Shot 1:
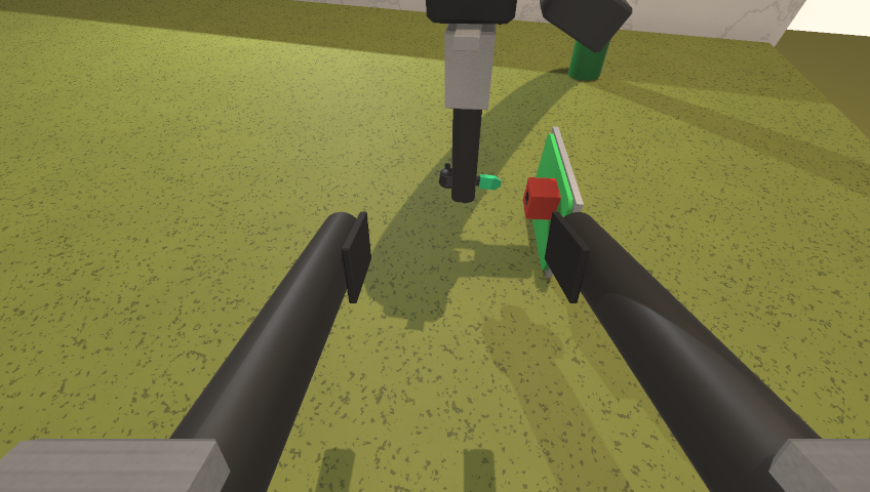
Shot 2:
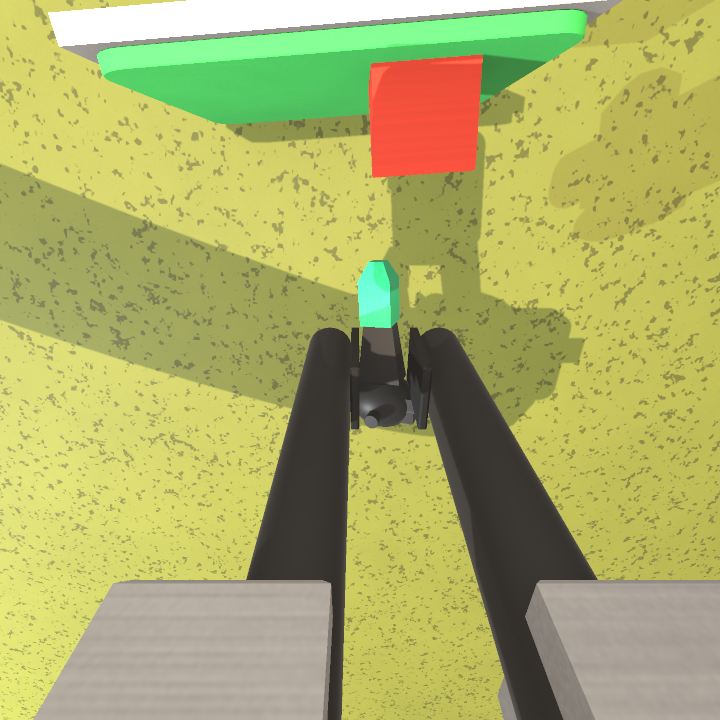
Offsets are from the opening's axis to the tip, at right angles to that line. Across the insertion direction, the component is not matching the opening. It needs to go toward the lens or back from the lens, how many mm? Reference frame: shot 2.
Back from the lens, 5 mm.
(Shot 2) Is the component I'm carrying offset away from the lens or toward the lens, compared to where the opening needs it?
It's offset toward the lens.
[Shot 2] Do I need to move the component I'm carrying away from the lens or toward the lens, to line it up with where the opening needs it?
I need to move it away from the lens.
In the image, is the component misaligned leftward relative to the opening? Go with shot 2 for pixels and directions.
Yes
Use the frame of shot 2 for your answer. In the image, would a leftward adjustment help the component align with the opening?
No
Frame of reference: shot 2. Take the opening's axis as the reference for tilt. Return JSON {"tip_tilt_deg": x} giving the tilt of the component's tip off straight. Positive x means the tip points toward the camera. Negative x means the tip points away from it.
{"tip_tilt_deg": -3.6}
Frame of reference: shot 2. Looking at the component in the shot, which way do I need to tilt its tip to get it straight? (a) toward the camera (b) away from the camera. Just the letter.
a
